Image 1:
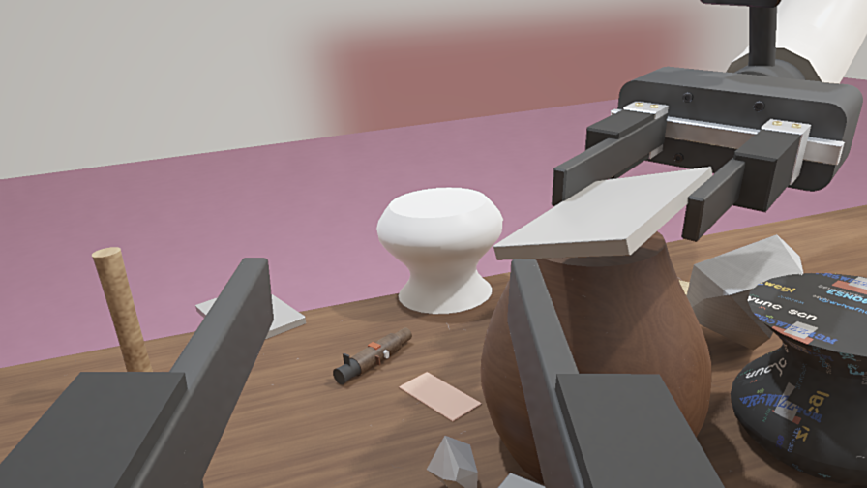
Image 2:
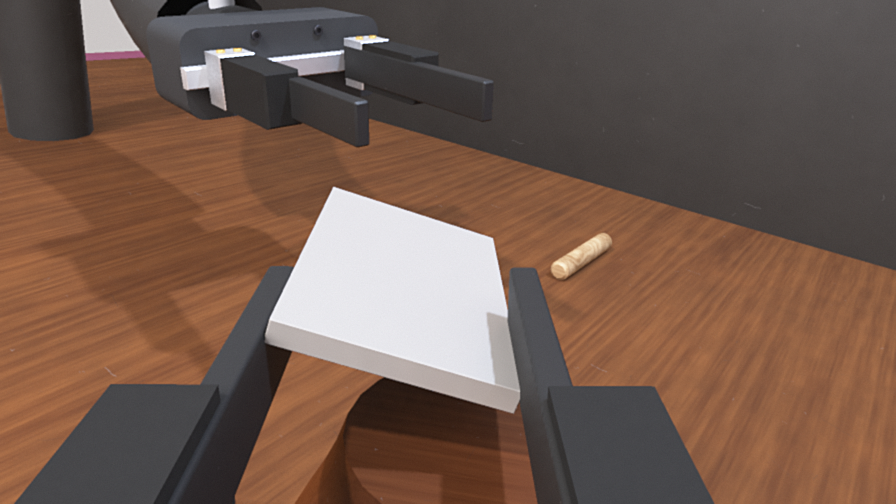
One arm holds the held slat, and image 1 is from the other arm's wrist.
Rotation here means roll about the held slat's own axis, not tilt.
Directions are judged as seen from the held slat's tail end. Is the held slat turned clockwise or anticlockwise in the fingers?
Clockwise
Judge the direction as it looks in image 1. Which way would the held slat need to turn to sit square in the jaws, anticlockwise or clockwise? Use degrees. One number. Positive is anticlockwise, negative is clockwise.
-18.6
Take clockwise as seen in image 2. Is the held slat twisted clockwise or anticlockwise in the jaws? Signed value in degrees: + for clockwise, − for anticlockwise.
18.6
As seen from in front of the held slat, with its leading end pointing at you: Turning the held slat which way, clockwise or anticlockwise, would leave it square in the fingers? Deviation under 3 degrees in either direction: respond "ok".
Clockwise
